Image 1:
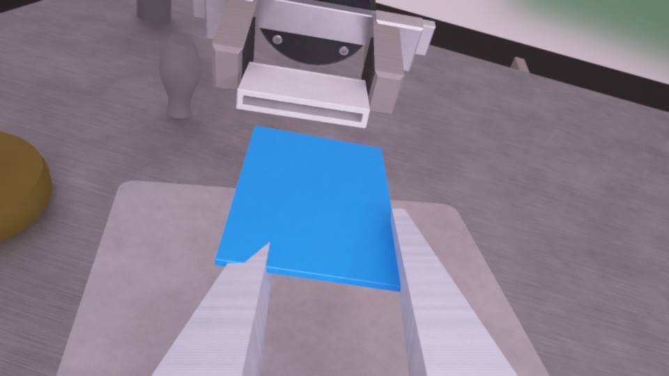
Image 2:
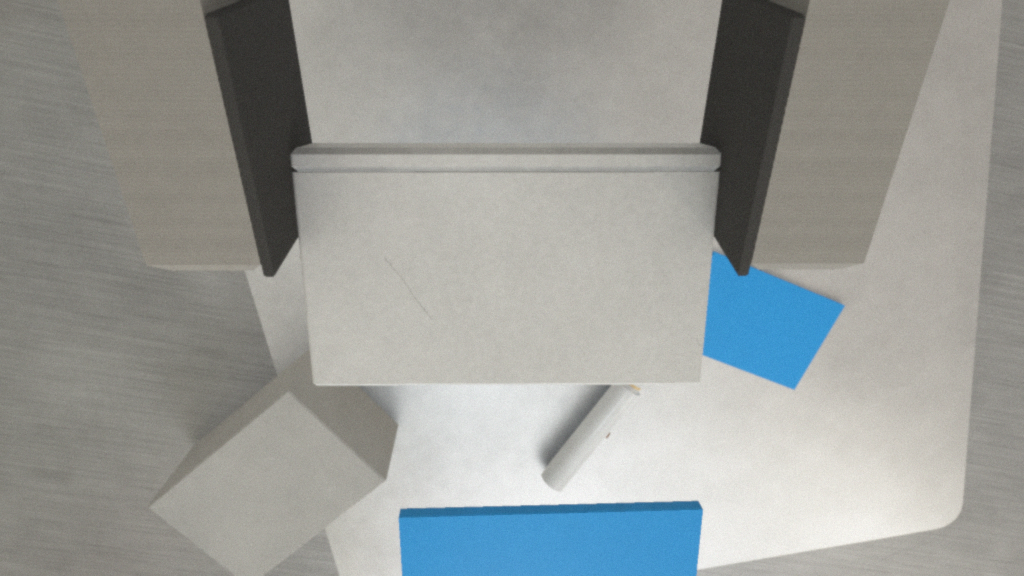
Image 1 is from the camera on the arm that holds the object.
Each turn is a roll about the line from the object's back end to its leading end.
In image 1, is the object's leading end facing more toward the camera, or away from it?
Away

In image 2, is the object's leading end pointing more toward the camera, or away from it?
Toward

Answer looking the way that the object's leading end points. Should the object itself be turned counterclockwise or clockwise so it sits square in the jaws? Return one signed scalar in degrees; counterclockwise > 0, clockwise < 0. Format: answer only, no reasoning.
12

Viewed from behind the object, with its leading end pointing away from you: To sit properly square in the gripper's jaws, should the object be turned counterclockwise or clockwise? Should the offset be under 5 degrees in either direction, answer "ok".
Counterclockwise

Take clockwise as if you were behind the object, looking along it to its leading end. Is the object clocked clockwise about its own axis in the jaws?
Yes
